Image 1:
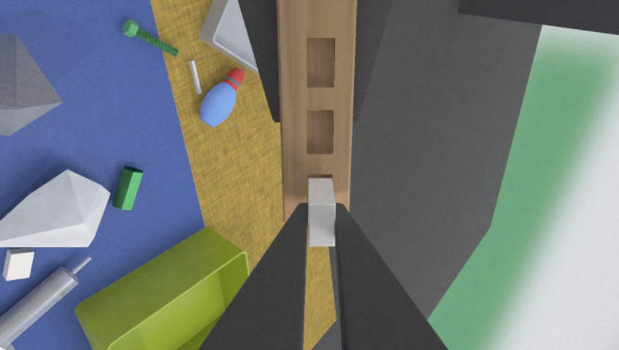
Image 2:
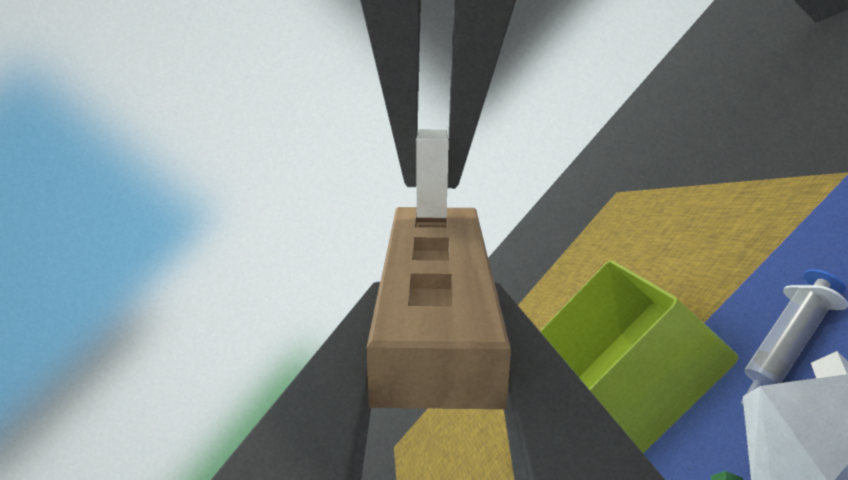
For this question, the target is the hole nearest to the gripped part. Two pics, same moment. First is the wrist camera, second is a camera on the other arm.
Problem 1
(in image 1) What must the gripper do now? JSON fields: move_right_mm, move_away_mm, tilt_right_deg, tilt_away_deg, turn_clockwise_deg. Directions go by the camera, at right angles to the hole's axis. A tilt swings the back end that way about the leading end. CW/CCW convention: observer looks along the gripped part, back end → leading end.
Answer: {"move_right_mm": 0.0, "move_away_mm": 0.0, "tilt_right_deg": 0, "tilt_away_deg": 0, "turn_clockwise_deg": 0}
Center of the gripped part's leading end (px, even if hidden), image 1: (319, 197)
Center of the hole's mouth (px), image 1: (319, 194)
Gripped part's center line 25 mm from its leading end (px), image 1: (321, 224)
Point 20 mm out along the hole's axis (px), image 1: (321, 215)
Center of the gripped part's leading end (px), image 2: (431, 210)
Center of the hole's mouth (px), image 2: (431, 218)
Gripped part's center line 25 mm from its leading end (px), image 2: (432, 136)
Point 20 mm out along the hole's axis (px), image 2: (432, 160)
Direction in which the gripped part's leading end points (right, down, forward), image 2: [-0.01, 0.94, 0.35]
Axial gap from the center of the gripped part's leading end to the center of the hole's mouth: 3.0 mm
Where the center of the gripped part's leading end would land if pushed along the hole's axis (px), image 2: (431, 218)
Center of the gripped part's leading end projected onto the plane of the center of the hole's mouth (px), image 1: (319, 194)
